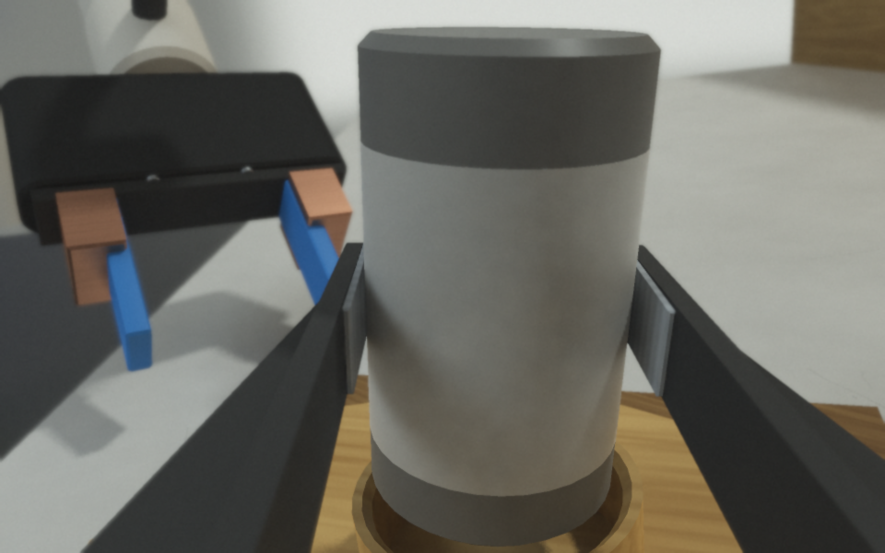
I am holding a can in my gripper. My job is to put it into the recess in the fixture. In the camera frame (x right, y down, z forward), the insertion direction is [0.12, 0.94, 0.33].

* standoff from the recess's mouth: 4 mm

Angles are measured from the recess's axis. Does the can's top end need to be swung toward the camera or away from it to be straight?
The top end needs to be swung away from the camera.

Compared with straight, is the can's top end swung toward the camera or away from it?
The top end is swung toward the camera.
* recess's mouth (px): (494, 482)

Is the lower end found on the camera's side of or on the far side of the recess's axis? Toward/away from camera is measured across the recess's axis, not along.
camera's side
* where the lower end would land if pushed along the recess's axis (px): (491, 486)
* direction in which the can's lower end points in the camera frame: [-0.01, 0.93, 0.37]
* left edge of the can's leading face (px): (382, 468)
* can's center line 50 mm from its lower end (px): (499, 219)
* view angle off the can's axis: 53.1°
